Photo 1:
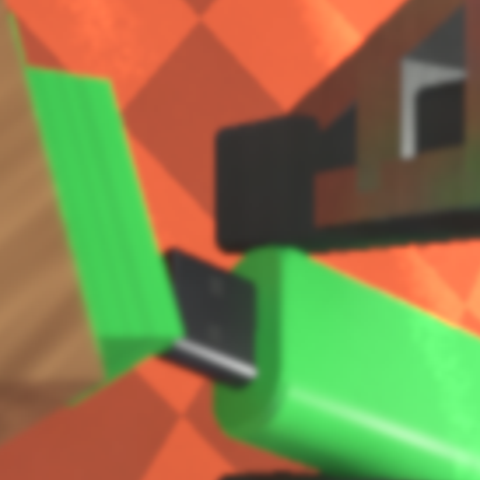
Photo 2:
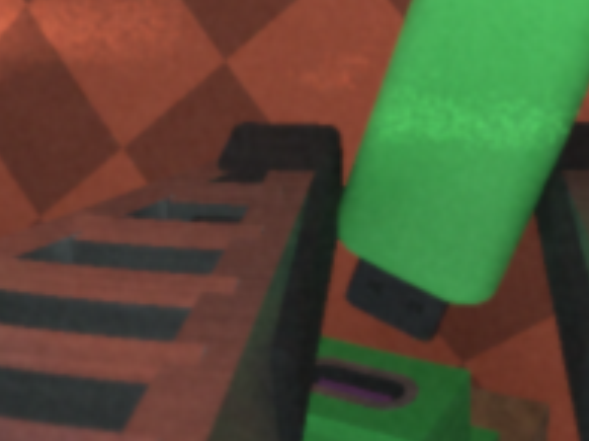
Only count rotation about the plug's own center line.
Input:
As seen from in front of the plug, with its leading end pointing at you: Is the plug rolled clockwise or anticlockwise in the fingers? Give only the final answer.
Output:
anticlockwise

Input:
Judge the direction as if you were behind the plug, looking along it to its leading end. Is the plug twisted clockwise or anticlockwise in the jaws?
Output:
clockwise

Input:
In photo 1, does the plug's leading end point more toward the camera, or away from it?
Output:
toward

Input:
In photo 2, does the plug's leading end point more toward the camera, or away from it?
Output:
away
